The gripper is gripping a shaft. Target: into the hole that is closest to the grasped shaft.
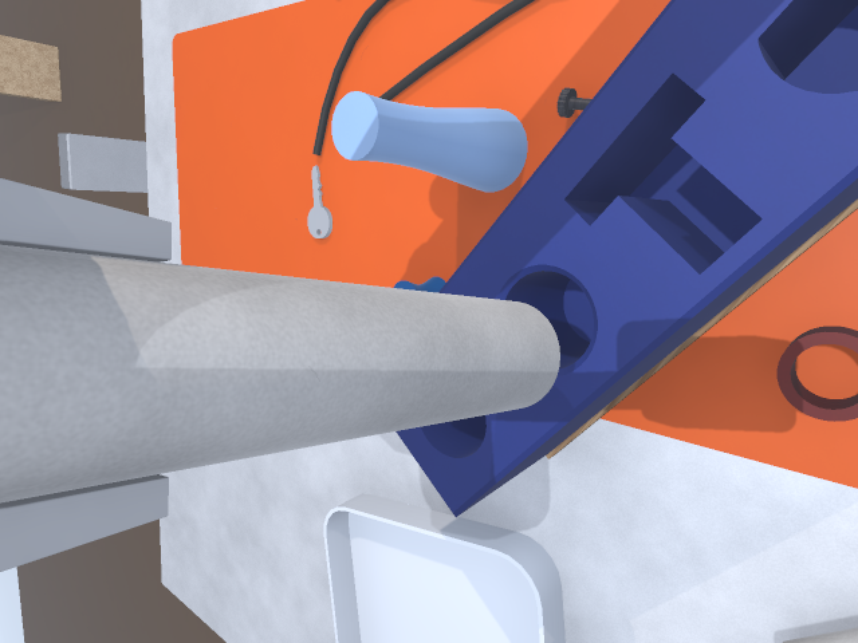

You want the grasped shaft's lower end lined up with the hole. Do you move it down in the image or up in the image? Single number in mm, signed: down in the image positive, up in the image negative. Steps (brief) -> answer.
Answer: Tip at (510, 355), hole at (542, 321)
Gap along the axis ≈ 21.0 mm
Pushed straight in, it lands at (544, 342)
Its miss has a component of 20.7 px down in the image
Scale that way ≈ 3.21 px/mm
Offset = 20.7 / 3.21 = 6.4 mm
Answer: -6.4
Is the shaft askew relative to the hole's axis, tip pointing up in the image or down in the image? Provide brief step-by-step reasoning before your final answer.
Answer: Tip at (510, 355)
50 mm back along its center line: (392, 359)
If it were straight, that would be at (394, 396)
The difference has a component of 36.3 px up in the image
At about 4.63 px/mm, that's 36.3 / 4.63 = 7.8 mm
Its rear end leans asin(7.8 / 50) = 9° that way, so its tip points down in the image
Answer: Down
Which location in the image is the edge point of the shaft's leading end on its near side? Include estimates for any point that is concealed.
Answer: (558, 340)
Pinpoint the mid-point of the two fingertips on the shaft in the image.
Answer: (148, 366)
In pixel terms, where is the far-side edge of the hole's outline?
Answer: (502, 335)
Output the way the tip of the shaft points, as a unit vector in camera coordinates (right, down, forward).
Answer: [0.62, 0.03, 0.78]
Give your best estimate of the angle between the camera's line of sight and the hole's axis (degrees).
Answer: 28 degrees
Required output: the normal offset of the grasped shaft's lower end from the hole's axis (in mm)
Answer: 6.7 mm
